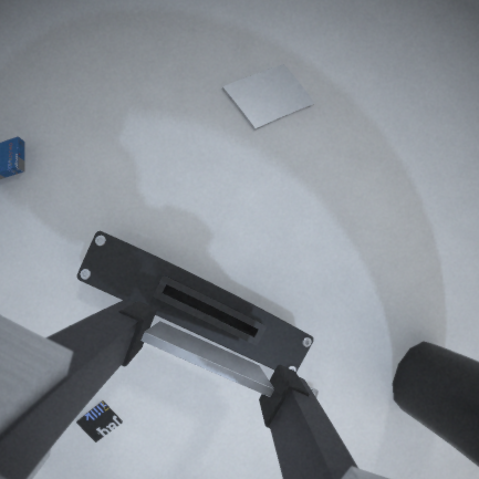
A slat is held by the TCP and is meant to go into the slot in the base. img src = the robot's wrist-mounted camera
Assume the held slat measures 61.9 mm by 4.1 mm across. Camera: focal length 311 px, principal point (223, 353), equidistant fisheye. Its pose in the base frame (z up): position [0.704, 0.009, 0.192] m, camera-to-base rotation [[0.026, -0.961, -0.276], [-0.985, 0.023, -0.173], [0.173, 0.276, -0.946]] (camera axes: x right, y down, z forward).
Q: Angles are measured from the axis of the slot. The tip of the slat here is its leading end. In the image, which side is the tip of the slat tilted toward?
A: Right
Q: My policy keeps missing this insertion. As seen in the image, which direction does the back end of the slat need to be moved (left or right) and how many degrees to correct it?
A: Right, 7 degrees
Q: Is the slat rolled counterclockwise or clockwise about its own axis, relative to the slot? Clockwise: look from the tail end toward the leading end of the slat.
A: Counterclockwise
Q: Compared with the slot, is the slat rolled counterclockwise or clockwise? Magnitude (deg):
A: Counterclockwise, 2°
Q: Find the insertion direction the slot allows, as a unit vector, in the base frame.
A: [0.00, 0.00, -1.00]
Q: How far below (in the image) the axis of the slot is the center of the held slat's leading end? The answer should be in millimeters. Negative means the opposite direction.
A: 17
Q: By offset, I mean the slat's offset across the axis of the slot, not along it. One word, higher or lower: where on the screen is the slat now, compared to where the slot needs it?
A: lower
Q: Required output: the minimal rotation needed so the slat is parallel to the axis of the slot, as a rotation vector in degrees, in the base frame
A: [7, -4, 0]
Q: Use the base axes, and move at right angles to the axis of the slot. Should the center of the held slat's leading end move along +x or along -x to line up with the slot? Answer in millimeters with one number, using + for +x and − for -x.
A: 18
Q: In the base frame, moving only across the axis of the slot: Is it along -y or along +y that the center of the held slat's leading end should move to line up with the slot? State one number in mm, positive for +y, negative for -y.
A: -4
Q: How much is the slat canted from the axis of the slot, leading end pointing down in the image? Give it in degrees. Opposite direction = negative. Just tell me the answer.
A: 4
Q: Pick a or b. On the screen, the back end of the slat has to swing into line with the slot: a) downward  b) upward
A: a
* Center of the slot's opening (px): (212, 311)
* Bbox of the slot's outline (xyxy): [162, 284, 258, 337]
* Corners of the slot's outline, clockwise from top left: (166, 284), (258, 329), (254, 337), (162, 293)
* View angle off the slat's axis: 10°
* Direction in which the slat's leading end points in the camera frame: [-0.05, -0.20, 0.98]
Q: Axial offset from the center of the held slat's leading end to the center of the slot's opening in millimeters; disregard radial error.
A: Hard to tell when looking along the axis: probably 9 to 29 mm. A side view would settle it.
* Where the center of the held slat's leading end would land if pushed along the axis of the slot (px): (205, 340)
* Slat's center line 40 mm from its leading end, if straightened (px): (220, 369)
